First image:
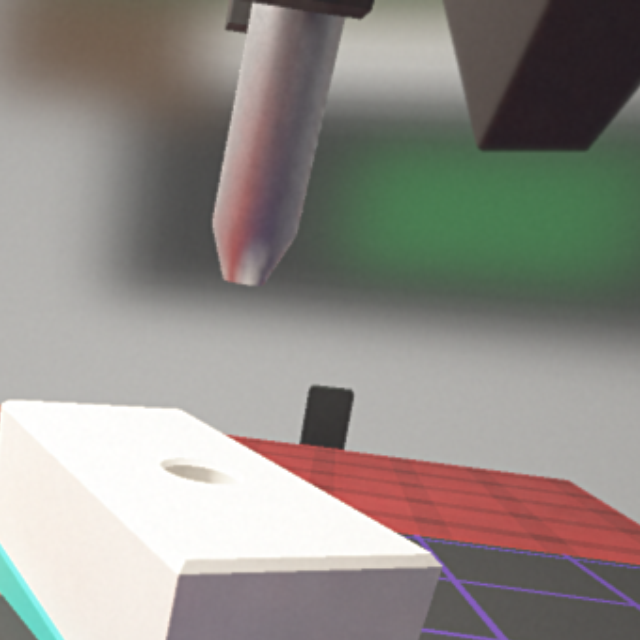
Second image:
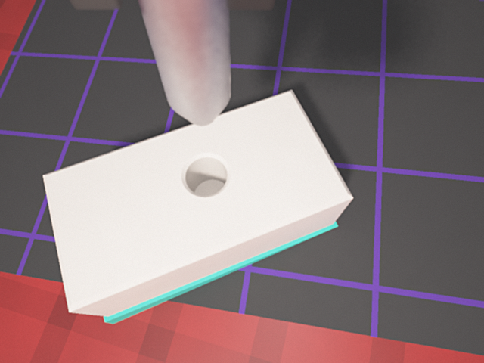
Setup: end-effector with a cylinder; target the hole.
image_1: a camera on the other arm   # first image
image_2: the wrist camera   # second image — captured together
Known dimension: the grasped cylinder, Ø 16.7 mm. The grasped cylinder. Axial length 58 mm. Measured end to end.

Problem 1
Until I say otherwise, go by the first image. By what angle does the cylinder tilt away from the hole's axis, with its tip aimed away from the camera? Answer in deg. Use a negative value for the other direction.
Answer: 2
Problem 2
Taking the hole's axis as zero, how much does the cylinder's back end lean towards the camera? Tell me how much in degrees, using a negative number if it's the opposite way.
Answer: 2
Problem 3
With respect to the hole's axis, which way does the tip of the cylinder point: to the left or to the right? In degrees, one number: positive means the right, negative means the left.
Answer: 0
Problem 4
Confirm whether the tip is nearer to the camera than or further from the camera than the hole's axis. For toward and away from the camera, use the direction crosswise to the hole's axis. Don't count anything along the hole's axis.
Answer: nearer
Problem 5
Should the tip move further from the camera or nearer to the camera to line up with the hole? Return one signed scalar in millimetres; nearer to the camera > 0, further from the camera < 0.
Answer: -3.5
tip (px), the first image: (243,282)
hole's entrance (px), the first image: (202,470)
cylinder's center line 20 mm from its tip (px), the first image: (265,173)
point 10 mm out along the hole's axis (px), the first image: (210,427)
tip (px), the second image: (202,114)
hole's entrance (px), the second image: (205,174)
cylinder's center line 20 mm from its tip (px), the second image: (194,65)
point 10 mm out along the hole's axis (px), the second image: (202,163)
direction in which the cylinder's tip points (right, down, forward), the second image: [-0.02, 0.40, 0.92]
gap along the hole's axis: 41.0 mm
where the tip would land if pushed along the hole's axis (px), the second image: (215,173)
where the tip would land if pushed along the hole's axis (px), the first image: (204,475)
